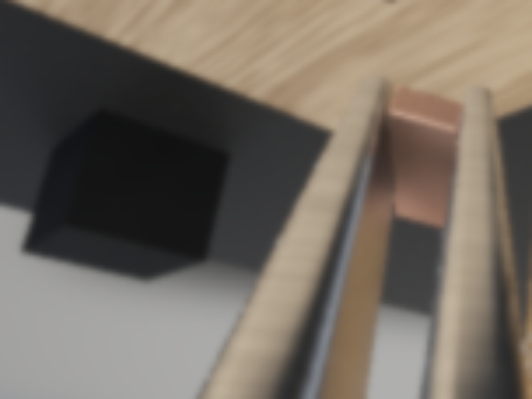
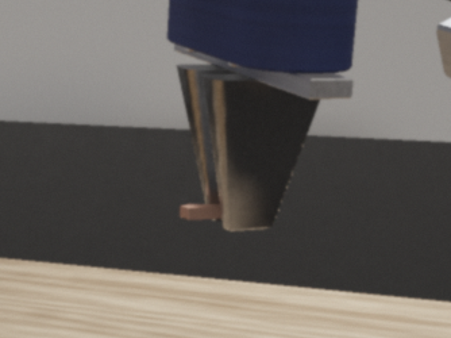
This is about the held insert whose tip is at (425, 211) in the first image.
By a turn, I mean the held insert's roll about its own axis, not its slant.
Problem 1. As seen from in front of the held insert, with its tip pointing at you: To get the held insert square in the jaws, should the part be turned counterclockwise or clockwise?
Clockwise
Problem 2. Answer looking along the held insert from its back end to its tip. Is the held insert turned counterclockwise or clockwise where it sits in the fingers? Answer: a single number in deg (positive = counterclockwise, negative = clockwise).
-9
